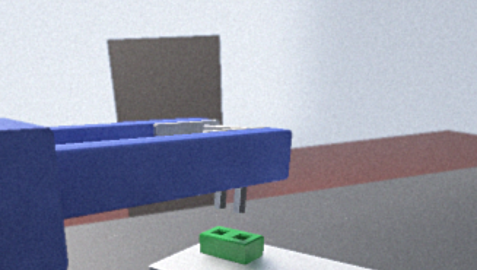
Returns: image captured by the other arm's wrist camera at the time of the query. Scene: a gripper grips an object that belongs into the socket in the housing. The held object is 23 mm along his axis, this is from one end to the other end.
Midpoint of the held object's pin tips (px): (229, 210)
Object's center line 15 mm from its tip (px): (233, 156)
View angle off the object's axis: 82°
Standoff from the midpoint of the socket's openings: 6.7 mm
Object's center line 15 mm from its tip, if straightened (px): (227, 156)
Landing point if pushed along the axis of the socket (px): (229, 232)
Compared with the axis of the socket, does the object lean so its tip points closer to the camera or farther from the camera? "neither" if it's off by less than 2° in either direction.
Closer
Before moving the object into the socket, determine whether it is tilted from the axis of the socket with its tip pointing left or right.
Left
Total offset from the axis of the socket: 1.7 mm
